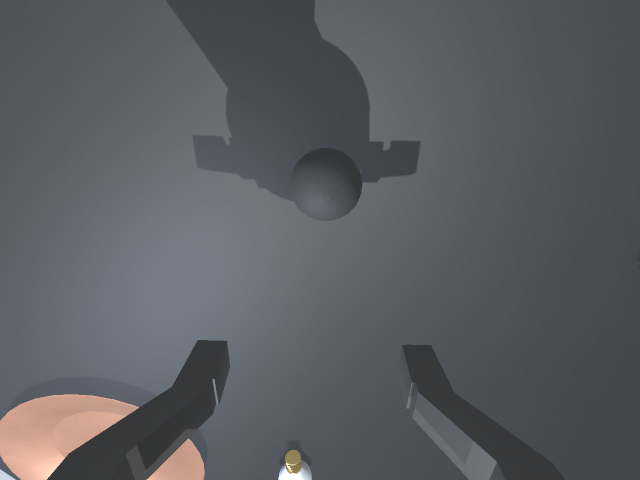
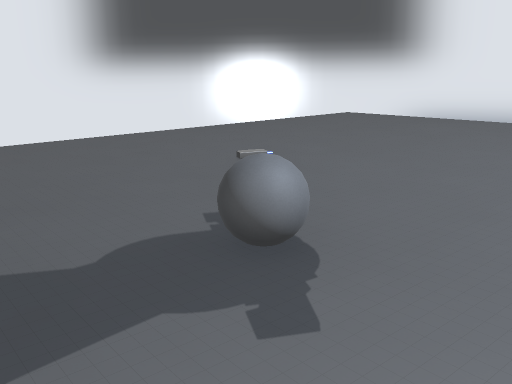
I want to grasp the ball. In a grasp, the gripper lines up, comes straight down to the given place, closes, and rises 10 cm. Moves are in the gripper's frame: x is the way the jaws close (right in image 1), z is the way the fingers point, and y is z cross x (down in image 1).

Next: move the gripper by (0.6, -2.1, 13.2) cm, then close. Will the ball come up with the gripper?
Yes

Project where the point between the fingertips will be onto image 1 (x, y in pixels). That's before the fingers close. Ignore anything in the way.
(327, 184)

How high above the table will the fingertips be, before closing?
1.7 cm

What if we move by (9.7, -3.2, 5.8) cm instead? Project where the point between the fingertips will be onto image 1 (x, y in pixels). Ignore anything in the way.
(520, 218)

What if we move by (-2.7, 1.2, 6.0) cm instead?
(266, 286)

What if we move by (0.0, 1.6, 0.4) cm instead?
(313, 375)

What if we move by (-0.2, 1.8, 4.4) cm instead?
(311, 314)
